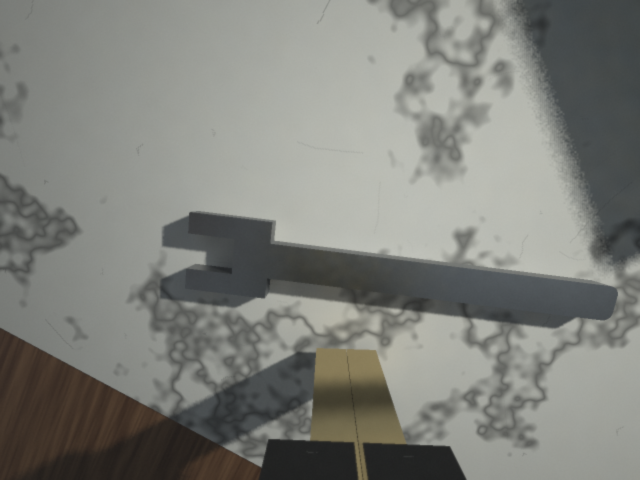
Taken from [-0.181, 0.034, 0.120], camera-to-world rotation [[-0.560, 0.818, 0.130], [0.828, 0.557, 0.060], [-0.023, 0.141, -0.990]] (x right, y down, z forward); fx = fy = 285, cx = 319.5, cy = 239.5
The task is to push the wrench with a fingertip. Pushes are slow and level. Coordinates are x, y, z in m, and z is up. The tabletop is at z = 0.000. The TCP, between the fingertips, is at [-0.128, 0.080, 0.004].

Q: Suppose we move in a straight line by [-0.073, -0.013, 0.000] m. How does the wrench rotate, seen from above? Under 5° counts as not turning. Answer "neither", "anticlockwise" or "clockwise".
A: anticlockwise

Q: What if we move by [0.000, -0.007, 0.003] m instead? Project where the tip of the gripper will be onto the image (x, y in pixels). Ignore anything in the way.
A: [331, 355]

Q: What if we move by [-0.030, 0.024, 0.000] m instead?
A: [431, 337]

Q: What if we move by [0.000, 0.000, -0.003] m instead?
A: [345, 356]

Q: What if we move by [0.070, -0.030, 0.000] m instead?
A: [205, 441]
